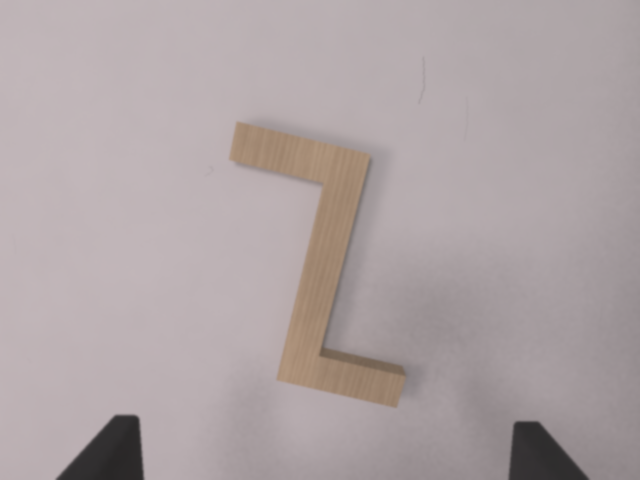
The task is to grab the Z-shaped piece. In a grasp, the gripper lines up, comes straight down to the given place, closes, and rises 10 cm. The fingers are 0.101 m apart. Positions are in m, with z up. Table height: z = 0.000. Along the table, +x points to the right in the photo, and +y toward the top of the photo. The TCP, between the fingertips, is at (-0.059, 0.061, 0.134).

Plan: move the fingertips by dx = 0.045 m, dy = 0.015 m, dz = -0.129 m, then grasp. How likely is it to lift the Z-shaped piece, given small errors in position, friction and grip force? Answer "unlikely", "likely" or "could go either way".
unlikely

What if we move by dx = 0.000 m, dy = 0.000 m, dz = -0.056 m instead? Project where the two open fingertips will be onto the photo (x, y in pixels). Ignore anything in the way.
(197, 360) and (456, 364)

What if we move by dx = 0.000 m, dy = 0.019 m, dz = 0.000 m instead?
(137, 388) and (515, 393)

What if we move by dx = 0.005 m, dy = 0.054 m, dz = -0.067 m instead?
(211, 218) and (470, 220)

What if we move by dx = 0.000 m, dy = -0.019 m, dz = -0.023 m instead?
(173, 458) and (479, 463)
